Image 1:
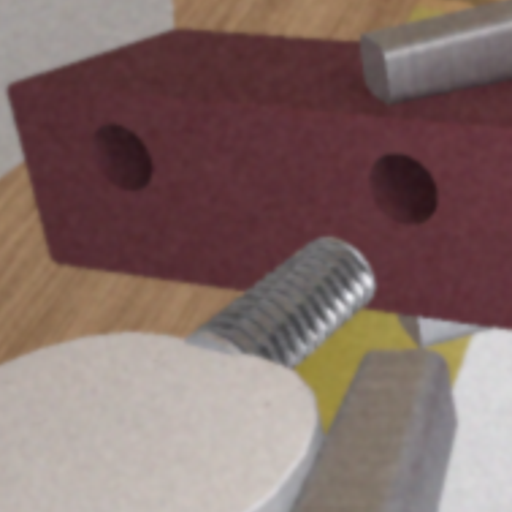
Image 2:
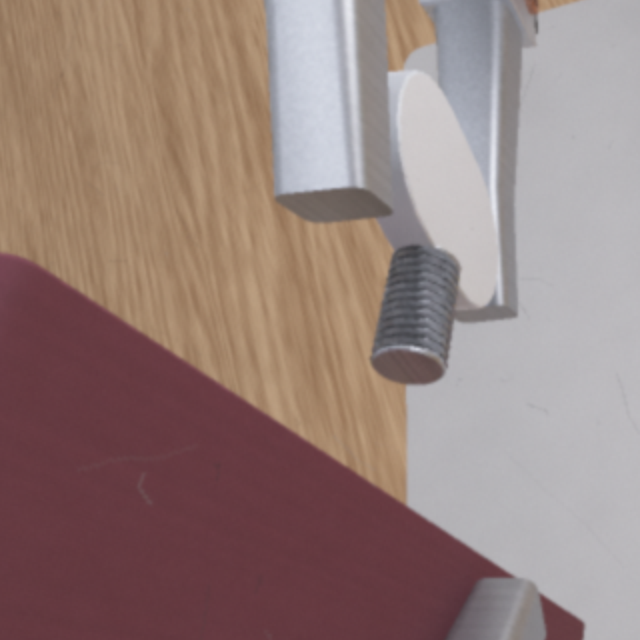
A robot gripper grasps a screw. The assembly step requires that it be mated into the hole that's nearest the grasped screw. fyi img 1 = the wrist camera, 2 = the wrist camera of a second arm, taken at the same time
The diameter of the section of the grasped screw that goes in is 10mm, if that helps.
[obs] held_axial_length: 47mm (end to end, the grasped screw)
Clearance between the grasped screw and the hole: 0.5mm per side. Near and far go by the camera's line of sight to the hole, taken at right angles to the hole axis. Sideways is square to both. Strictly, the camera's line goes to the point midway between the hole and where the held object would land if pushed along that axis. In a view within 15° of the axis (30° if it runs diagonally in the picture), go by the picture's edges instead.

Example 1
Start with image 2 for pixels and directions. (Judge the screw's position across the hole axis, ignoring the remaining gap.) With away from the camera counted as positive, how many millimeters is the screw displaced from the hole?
-6 mm

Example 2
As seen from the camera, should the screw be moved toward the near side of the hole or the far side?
far

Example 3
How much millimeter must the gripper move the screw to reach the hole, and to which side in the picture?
3 mm to the right

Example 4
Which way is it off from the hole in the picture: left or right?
Left

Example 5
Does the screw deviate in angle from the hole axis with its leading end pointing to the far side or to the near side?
near side

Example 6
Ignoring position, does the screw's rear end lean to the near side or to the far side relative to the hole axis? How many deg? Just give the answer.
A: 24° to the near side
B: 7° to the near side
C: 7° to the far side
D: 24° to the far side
C

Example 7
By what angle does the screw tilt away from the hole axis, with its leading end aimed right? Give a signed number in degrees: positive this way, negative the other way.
3

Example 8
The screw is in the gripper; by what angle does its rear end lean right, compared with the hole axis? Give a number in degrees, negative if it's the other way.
-3

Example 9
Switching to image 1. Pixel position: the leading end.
(342, 270)

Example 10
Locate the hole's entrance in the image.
(403, 189)

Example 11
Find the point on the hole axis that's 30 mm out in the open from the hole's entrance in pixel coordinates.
(258, 293)

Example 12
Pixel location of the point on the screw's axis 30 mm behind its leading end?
(130, 445)

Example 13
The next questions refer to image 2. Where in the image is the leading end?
(408, 368)

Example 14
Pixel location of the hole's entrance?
(391, 543)

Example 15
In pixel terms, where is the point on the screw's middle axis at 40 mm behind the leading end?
(443, 167)

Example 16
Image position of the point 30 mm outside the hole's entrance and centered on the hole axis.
(434, 349)

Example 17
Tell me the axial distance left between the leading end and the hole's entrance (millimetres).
23 mm

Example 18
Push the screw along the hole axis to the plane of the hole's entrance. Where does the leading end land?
(369, 531)

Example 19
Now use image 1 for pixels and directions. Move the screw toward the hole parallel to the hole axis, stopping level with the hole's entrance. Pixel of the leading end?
(443, 192)
